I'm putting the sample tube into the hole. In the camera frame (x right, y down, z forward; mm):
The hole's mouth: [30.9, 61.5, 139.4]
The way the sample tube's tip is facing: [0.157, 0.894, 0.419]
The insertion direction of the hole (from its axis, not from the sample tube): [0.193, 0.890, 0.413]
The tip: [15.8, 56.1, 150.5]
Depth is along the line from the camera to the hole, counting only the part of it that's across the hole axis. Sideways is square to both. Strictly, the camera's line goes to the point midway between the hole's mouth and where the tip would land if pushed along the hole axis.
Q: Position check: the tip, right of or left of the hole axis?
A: left
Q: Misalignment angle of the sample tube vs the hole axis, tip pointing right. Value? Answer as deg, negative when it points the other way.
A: -2
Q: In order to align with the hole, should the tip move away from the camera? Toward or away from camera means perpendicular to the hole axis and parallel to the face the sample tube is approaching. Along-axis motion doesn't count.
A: no
